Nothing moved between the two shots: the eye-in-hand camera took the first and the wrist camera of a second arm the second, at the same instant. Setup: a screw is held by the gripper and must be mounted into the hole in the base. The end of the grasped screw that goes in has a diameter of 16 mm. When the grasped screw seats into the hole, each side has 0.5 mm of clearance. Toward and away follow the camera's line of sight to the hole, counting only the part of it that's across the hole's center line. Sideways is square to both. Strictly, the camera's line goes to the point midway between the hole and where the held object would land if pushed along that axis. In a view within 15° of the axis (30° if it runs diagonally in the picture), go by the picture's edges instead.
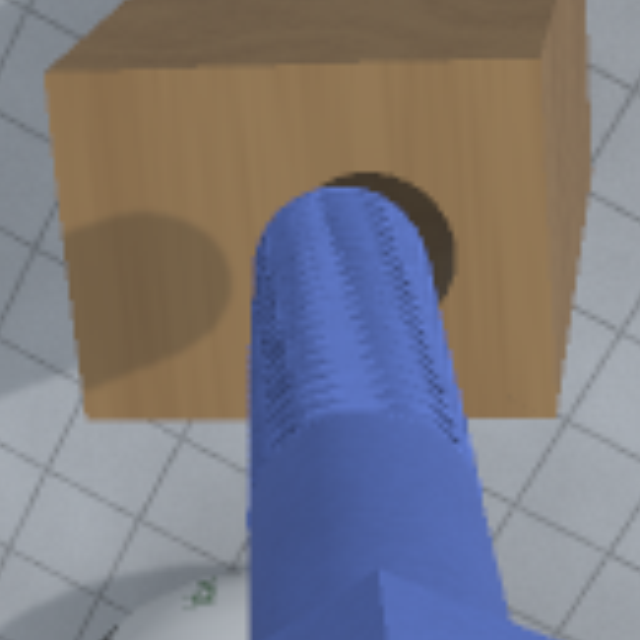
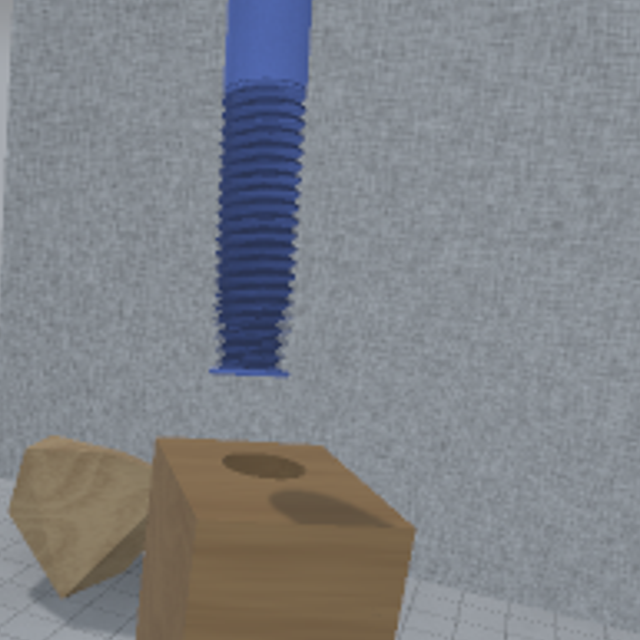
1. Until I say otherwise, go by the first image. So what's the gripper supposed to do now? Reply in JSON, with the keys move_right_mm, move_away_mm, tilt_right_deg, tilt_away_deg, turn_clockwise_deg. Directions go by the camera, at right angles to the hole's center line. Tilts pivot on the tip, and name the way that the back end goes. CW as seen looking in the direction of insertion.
{"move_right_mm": 2.2, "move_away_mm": 4.7, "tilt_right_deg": -9, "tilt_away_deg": 6, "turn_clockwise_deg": 0}
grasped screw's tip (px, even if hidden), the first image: (339,266)
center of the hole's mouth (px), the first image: (371,254)
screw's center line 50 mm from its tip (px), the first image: (364,500)
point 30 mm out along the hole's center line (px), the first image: (321,373)
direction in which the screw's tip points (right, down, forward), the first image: [-0.17, -0.28, 0.94]
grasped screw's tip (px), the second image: (249,375)
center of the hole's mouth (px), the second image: (263,465)
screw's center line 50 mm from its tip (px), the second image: (263,109)
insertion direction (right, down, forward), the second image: [-0.09, 0.96, 0.27]
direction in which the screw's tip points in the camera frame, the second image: [-0.04, 1.00, 0.08]
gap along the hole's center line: 18.0 mm
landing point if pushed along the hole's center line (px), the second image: (238,464)
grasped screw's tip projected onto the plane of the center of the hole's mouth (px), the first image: (368,203)
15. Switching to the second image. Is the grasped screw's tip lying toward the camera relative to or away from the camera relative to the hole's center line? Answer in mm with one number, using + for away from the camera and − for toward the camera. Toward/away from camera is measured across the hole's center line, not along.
-1.4
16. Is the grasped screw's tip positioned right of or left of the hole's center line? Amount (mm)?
left, 5.1 mm
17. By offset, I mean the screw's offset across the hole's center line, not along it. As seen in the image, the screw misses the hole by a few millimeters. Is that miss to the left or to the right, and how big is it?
To the left, 5.1 mm
